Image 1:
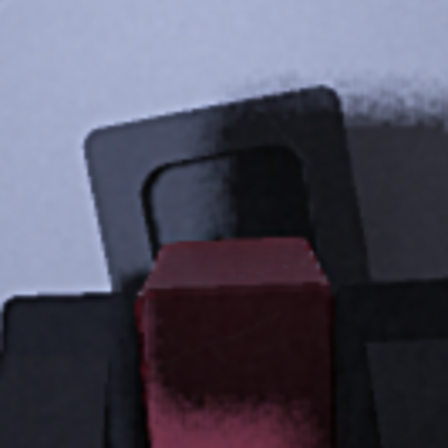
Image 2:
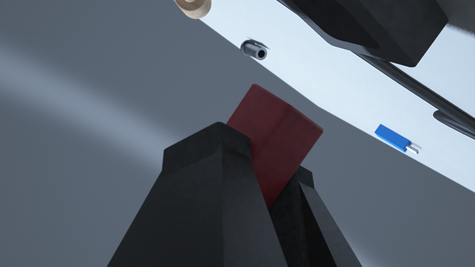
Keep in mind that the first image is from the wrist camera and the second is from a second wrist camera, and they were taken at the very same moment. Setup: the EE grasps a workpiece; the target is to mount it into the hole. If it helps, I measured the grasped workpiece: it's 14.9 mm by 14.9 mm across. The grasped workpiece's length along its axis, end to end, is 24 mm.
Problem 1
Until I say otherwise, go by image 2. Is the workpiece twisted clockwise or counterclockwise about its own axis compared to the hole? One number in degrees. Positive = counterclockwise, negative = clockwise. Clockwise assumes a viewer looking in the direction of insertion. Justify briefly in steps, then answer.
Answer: Across its tip, its midline runs from (271, 95) to (308, 118)
Matched to the hole, that would run from (274, 97) to (305, 116)
So it's rolled about 8° clockwise
So: -8

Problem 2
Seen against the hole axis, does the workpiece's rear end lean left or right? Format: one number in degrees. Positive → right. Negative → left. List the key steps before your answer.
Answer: Tip at (289, 105)
10 mm back along its center line: (264, 141)
If it were straight, that would be at (265, 141)
The difference has a component of 0.4 px left
At about 4.24 px/mm, that's 0.4 / 4.24 = 0.1 mm
Its rear end leans asin(0.1 / 10) = 1° that way, so its tip points right
So: -1

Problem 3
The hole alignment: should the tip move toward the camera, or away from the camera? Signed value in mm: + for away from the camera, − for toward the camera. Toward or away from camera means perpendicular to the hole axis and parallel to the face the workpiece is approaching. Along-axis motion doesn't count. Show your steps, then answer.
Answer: Tip at (289, 105), hole at (332, 20)
Gap along the axis ≈ 22.2 mm
Pushed straight in, it lands at (345, 23)
Its miss has a component of 5.1 px toward the camera
Scale that way ≈ 1.34 px/mm
Offset = 5.1 / 1.34 = 3.8 mm
So: +3.8
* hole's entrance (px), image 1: (232, 236)
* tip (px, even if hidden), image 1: (237, 313)
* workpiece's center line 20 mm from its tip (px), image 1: (238, 368)
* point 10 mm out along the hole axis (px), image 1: (230, 248)
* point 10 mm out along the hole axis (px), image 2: (307, 57)
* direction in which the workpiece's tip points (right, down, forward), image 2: [0.56, -0.82, -0.12]
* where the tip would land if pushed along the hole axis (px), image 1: (239, 274)

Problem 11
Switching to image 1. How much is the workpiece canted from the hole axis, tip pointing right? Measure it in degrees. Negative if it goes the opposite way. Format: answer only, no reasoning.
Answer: -1
